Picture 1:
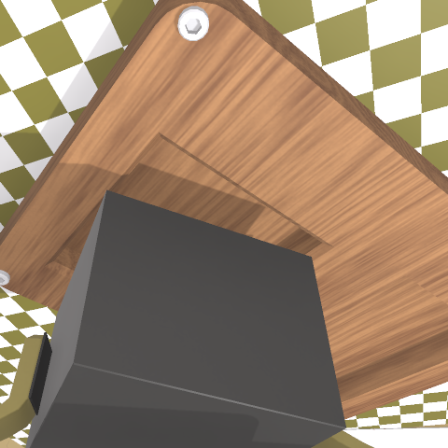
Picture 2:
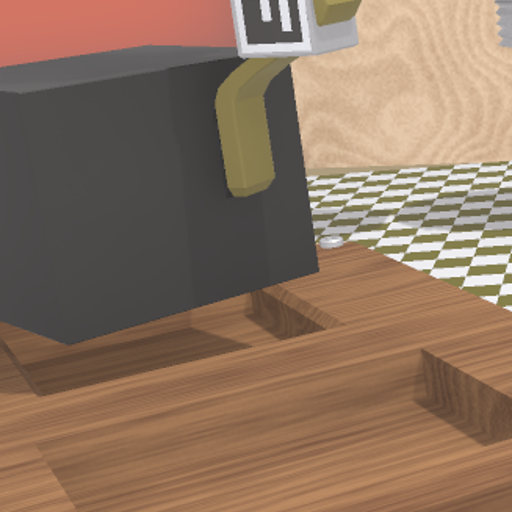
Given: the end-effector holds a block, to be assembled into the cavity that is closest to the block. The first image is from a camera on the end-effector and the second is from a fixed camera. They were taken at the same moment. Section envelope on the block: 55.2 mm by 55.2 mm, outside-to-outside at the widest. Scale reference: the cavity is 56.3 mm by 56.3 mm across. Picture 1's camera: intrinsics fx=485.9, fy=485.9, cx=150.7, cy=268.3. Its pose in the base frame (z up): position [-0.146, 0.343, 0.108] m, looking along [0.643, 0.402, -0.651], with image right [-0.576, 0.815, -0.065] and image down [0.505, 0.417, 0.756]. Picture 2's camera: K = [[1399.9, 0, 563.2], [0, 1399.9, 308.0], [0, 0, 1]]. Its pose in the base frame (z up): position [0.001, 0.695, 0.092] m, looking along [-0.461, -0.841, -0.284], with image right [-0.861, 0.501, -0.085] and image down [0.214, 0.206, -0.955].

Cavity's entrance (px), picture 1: (181, 257)
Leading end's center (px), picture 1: (171, 288)
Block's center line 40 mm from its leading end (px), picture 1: (165, 423)
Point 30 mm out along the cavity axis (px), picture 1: (178, 345)
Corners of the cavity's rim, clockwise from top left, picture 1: (160, 142), (323, 247), (195, 332), (52, 266)
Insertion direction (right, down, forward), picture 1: [0.07, -0.76, 0.65]
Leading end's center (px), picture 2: (132, 287)
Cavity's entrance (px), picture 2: (159, 325)
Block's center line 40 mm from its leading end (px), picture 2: (97, 94)
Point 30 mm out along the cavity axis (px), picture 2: (135, 185)
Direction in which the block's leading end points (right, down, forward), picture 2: [0.08, 0.96, 0.28]
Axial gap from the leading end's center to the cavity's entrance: 9 mm
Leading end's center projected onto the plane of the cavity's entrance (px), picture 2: (140, 329)
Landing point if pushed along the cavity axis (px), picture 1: (172, 264)
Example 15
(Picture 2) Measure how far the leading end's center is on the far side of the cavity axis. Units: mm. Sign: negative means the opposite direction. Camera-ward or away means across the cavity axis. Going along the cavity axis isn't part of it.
-1
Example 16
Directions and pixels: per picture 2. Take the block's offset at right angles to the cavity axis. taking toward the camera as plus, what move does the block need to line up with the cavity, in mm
-1 mm
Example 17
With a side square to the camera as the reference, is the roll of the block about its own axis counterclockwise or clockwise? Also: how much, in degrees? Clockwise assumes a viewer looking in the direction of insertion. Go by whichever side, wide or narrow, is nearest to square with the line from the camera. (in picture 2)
Counterclockwise, 26°
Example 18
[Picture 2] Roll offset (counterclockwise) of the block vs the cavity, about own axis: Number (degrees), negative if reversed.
15
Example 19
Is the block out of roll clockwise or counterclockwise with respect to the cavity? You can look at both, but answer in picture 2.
Counterclockwise
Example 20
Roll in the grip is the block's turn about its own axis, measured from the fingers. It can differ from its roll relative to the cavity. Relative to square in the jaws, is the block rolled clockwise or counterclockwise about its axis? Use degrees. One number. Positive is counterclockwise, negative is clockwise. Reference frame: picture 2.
-21
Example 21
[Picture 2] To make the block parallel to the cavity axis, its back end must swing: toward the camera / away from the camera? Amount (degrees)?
0°
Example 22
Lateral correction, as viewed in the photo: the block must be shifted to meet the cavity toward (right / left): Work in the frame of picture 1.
Right
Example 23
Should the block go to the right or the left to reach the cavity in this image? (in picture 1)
The right
